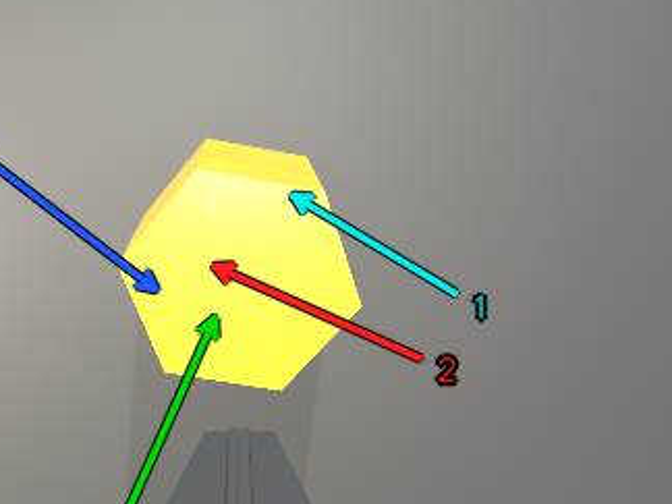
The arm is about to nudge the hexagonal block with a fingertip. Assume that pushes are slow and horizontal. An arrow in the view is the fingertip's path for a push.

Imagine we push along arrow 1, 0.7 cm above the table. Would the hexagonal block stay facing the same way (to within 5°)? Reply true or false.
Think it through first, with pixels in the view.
The push goes from (455, 293) to (293, 195).
In the view, it goes mostly left.
The center of mass is at (241, 256). Projected to the push's height, it's at (241, 241).
The push's line passes above the center of mass.
Pushing left, above the center of mass, turns it counterclockwise.
Answer: false
